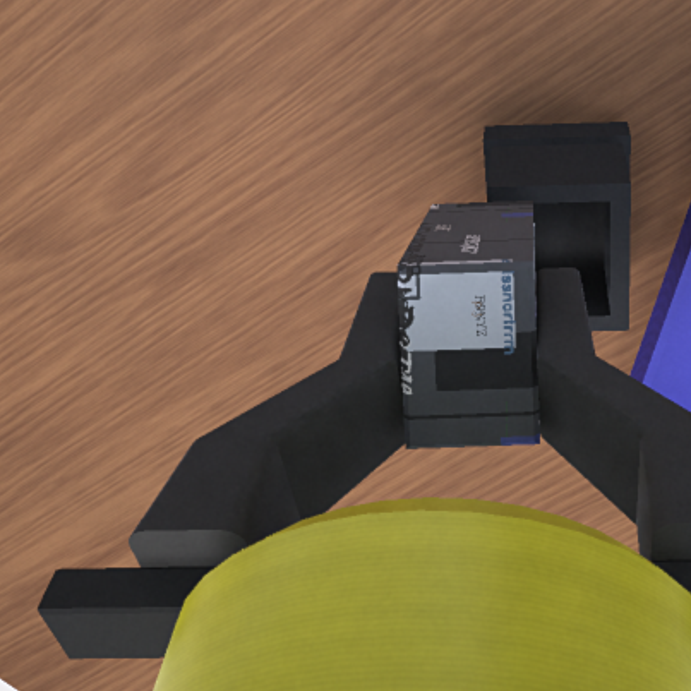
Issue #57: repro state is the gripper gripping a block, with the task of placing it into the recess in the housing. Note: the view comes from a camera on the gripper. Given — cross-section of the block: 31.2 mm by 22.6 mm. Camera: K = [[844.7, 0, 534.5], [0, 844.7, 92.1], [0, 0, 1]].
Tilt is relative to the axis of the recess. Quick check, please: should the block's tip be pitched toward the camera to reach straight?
Yes
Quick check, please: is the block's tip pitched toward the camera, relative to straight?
No
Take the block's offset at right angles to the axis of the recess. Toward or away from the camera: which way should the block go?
Away from the camera
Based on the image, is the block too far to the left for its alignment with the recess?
Yes
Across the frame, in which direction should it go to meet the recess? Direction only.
right
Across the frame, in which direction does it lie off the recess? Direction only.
left
